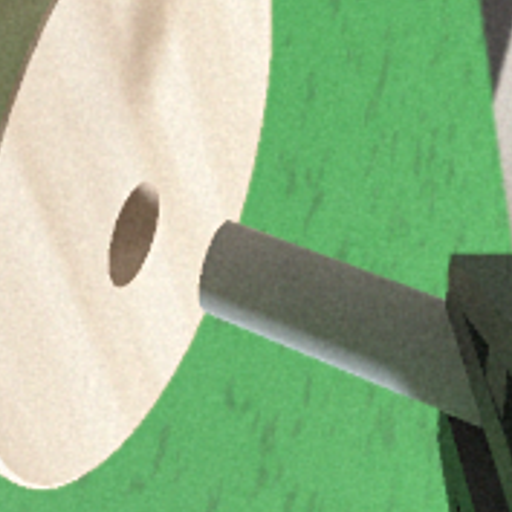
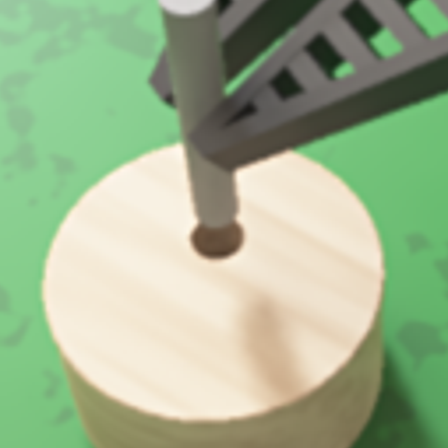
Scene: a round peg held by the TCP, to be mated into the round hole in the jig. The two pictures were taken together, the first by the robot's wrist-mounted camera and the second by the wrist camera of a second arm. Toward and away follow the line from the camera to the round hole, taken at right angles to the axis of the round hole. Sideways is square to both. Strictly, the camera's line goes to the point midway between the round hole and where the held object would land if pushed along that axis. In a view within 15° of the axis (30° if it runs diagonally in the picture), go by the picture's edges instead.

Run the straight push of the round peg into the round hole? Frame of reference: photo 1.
Yes. It's lined up and straight, so push it straight in.
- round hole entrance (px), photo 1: (134, 233)
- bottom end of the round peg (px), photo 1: (217, 265)
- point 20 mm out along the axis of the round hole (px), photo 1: (364, 322)
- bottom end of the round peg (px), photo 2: (216, 208)
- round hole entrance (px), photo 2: (217, 237)
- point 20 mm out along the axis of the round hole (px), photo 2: (207, 159)
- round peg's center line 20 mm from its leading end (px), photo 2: (204, 125)
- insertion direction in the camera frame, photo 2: [-0.05, 0.60, 0.80]
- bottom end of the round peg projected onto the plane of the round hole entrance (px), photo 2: (220, 237)
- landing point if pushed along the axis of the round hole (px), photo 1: (133, 232)
